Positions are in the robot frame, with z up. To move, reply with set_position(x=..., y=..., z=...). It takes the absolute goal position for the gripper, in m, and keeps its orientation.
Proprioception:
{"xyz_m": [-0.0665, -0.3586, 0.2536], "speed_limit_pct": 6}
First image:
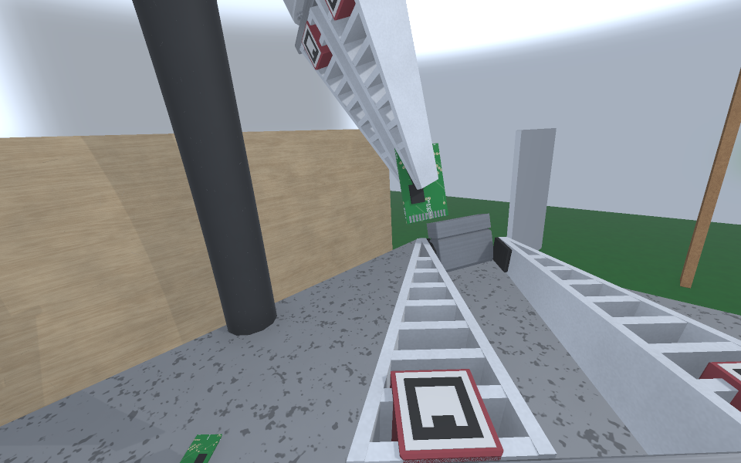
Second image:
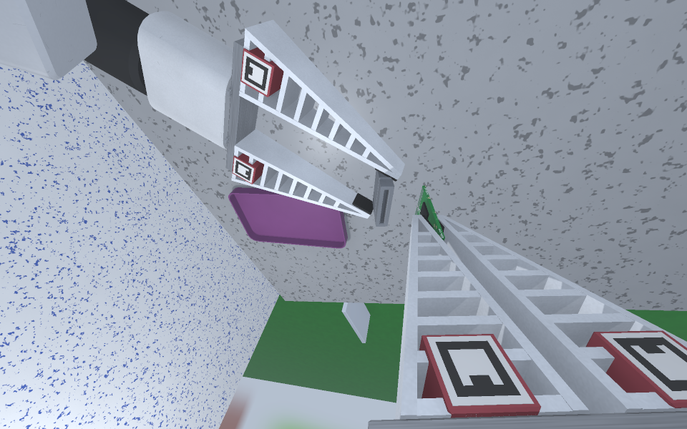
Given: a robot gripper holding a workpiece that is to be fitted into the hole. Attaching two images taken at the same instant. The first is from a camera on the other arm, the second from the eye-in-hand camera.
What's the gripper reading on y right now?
-0.3586 m
